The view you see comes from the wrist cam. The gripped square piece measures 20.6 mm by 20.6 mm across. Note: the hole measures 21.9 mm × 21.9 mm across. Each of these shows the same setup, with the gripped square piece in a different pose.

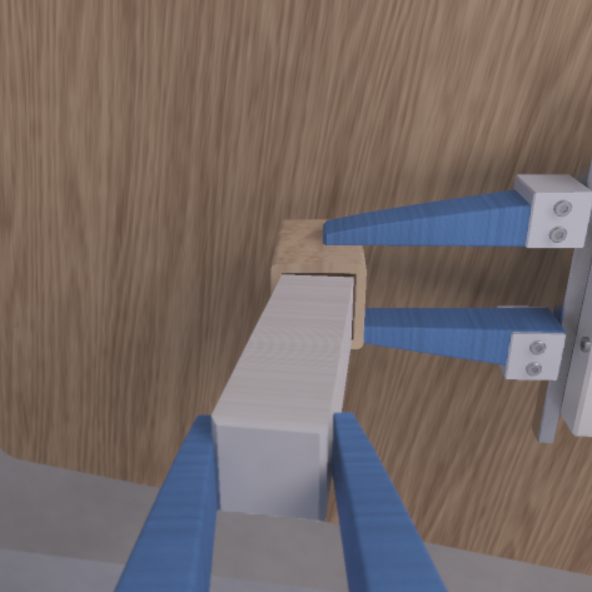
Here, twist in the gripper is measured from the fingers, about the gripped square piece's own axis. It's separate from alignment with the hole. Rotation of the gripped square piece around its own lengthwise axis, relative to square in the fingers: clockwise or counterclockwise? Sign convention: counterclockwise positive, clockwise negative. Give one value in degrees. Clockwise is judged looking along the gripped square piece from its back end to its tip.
-1
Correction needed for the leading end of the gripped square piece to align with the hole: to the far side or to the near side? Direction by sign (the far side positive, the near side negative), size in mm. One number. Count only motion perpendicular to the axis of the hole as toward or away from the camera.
2.6
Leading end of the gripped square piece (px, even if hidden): (317, 307)
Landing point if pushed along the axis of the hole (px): (317, 299)

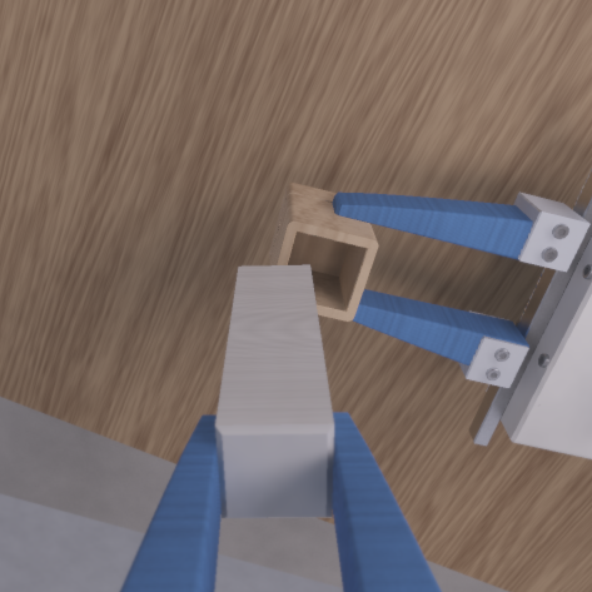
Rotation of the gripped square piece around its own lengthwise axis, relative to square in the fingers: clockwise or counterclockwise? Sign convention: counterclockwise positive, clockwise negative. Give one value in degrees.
0
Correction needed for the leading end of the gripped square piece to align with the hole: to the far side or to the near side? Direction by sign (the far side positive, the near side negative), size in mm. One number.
-1.4
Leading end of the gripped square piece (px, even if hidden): (275, 297)
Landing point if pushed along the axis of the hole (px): (275, 280)

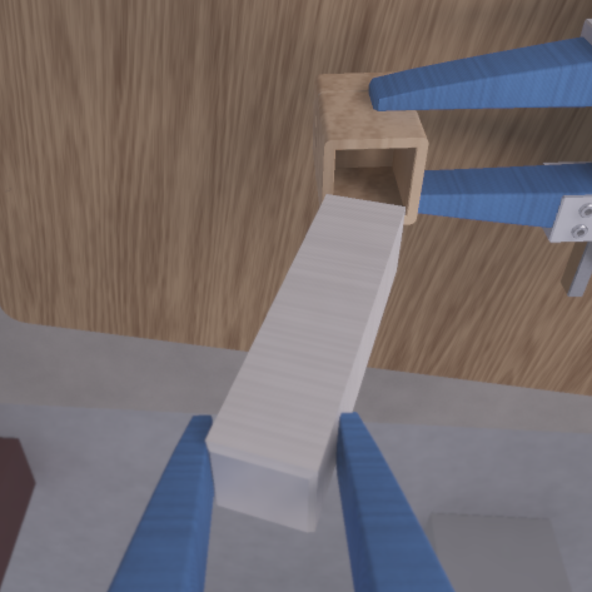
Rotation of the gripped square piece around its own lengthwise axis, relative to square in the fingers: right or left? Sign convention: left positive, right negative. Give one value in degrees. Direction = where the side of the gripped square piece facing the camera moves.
0
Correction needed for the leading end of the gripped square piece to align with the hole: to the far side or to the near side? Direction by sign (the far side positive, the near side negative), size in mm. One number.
-1.5
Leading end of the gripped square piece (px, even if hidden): (363, 230)
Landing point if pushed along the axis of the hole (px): (356, 193)

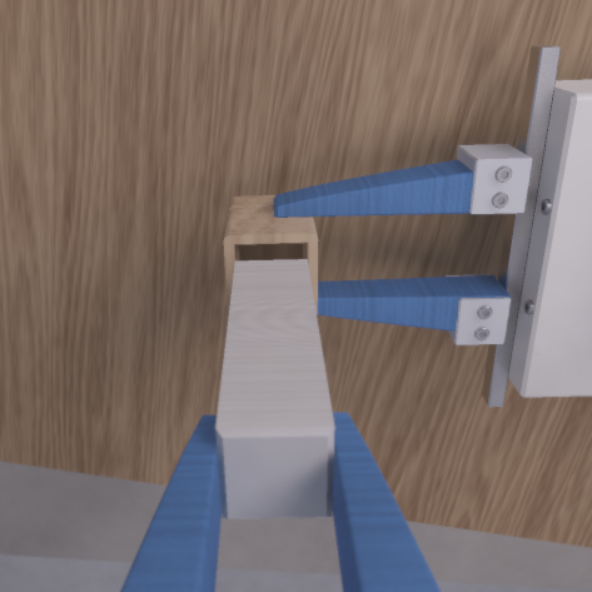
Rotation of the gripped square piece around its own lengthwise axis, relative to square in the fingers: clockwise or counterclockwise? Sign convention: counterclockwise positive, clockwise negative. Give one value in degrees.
0
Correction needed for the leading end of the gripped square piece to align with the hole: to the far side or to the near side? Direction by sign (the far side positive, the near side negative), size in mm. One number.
0.0
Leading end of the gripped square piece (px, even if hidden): (271, 291)
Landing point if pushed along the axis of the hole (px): (271, 278)
